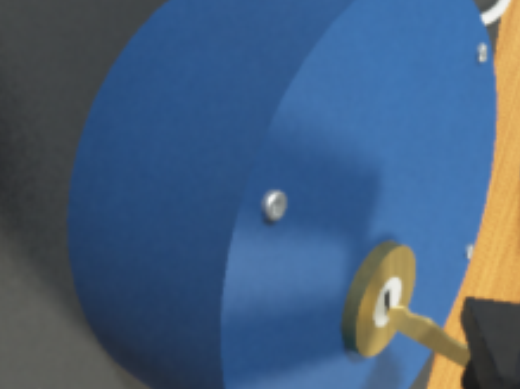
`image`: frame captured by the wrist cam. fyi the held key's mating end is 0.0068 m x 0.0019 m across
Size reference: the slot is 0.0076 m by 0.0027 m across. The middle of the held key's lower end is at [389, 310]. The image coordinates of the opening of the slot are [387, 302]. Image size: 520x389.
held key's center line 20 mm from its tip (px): [460, 350]
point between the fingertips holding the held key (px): [484, 363]
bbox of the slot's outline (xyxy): [384, 287, 390, 316]
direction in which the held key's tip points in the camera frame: [-0.83, -0.44, 0.34]
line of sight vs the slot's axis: 68°
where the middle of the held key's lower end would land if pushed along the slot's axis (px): [388, 309]
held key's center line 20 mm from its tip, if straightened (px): [463, 338]
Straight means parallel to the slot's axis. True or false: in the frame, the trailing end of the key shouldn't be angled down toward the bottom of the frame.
True
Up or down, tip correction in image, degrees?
Down 8°
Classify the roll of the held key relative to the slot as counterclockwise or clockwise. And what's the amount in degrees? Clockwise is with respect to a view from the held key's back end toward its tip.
Can't tell exactly from this view: somewhere between 53° clockwise and 12° clockwise. A closer look or another angle would help.
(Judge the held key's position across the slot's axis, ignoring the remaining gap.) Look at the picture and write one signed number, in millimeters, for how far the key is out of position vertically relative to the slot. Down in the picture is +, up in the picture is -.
+1.7 mm
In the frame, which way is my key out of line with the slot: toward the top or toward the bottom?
bottom
